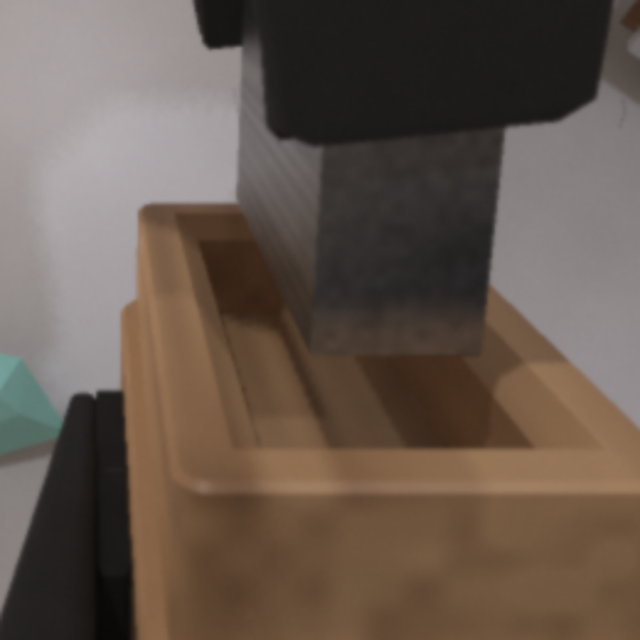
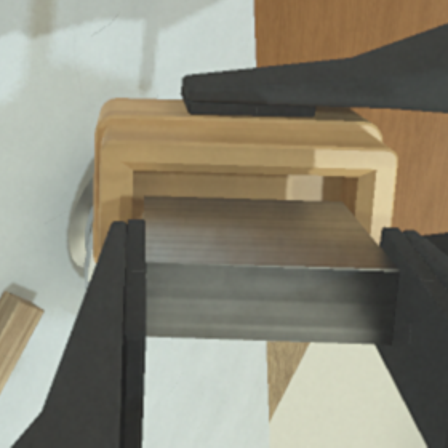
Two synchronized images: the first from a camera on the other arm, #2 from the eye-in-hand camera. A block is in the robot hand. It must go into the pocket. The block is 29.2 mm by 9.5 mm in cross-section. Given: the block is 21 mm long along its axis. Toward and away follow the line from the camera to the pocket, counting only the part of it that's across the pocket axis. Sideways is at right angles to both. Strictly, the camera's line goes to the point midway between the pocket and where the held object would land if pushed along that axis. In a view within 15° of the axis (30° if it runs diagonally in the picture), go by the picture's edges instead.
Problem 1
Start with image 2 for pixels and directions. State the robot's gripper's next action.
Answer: It's lined up and straight, so guide it straight in.
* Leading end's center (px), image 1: (333, 261)
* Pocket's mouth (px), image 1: (329, 297)
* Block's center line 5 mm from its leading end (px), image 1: (337, 193)
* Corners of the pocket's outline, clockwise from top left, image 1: (197, 219), (368, 219), (550, 429), (264, 429)
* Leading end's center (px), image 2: (240, 228)
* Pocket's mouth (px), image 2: (244, 224)
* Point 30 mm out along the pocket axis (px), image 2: (292, 342)
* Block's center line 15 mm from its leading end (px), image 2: (260, 278)
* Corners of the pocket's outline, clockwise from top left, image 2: (132, 174), (362, 181), (354, 273), (130, 266)
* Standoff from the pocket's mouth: 2.3 mm
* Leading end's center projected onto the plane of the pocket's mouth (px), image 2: (238, 222)
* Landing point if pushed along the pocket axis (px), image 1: (331, 292)

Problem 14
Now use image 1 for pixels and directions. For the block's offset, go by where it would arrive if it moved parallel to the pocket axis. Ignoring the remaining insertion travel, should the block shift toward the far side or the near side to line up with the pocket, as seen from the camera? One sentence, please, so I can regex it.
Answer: It should shift toward the near side.

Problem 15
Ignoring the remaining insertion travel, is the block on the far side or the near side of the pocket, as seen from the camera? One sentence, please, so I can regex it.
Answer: It is on the far side.
